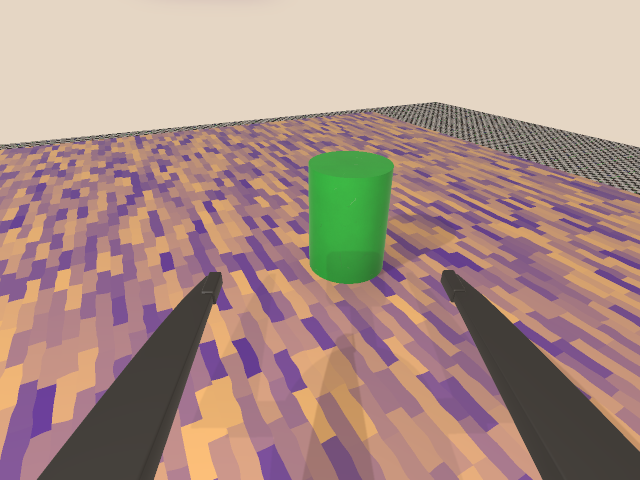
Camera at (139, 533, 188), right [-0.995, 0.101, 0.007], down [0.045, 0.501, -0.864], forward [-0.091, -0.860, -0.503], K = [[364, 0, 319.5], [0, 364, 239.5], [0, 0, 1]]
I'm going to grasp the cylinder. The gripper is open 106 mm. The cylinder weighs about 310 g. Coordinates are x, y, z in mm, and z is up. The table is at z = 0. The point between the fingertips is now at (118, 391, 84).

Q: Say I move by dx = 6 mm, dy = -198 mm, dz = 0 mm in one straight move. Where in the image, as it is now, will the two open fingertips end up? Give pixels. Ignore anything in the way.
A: (243, 154) and (354, 154)

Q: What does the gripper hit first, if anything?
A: The cylinder

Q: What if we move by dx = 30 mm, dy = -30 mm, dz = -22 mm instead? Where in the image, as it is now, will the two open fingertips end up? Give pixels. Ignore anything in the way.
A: (181, 281) and (365, 280)

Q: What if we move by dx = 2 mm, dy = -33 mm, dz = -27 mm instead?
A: (232, 281) and (409, 280)

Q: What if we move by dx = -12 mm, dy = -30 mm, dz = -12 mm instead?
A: (253, 262) and (437, 261)

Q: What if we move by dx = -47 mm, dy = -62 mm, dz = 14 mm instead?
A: (309, 195) and (478, 195)

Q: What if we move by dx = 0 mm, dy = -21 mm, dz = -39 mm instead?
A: (235, 309) and (415, 308)

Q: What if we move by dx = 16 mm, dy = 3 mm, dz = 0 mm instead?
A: (186, 283) and (411, 281)

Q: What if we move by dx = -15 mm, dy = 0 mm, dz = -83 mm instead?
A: (265, 389) and (440, 386)
